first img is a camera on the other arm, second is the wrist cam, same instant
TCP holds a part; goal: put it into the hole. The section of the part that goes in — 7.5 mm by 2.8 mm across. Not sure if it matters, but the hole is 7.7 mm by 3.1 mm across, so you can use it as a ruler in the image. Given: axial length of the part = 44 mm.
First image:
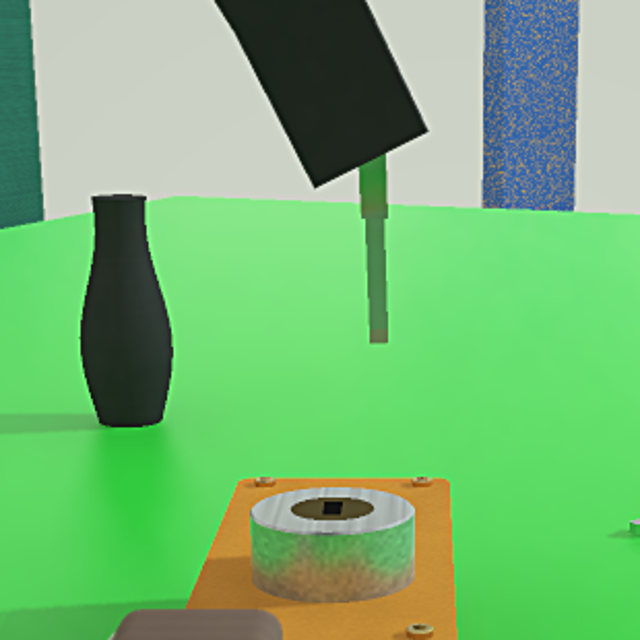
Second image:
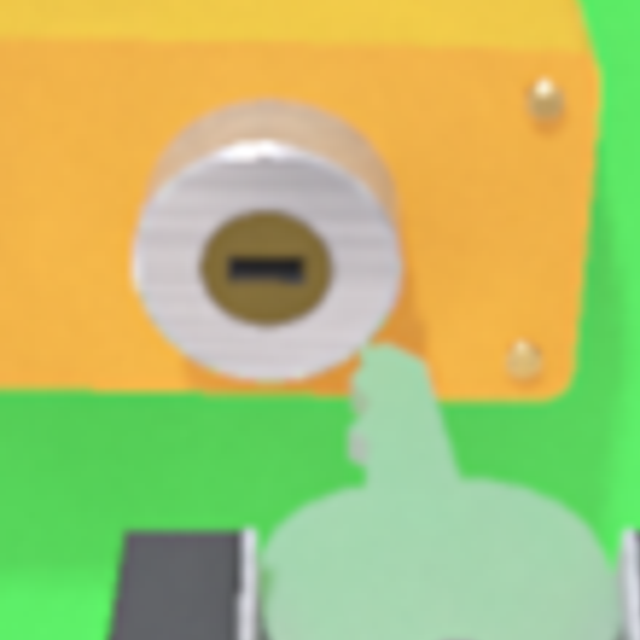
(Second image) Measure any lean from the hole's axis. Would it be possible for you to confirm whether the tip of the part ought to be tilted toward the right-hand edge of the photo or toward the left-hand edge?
It ought to be tilted toward the right-hand edge.
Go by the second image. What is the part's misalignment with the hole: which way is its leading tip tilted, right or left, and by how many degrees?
Left, 8 degrees
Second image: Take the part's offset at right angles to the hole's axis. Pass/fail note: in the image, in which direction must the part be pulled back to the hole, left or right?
Left
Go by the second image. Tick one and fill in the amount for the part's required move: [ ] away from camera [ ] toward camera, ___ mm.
Away from camera, 8.3 mm
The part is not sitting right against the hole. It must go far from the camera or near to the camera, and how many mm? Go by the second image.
Far from the camera, by 8.3 mm.
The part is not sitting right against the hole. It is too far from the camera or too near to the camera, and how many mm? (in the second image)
Too near to the camera, by 8.3 mm.
